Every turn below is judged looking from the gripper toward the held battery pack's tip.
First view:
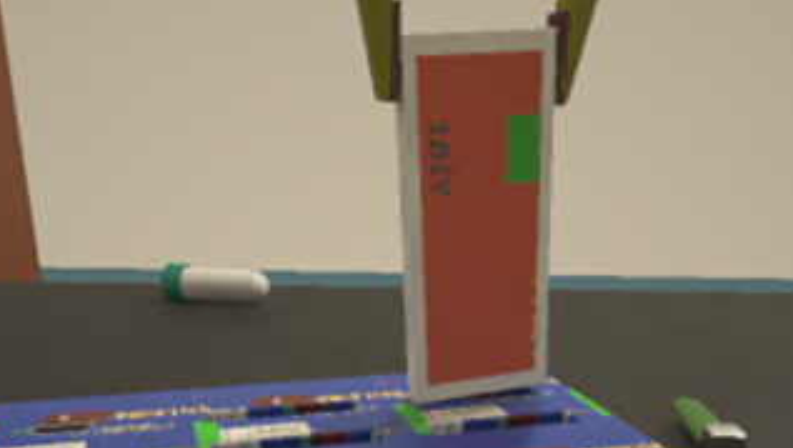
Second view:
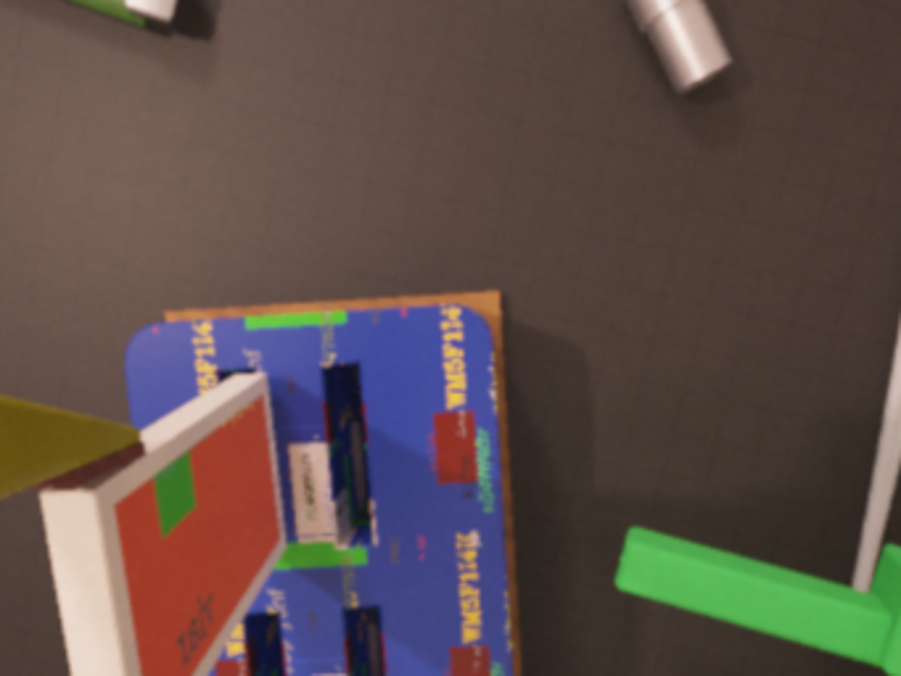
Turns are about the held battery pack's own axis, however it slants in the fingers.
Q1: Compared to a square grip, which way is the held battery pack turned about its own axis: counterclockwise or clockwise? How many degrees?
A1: 0 deg

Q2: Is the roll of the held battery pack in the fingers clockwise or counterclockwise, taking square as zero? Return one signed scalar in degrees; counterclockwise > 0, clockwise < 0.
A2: 0
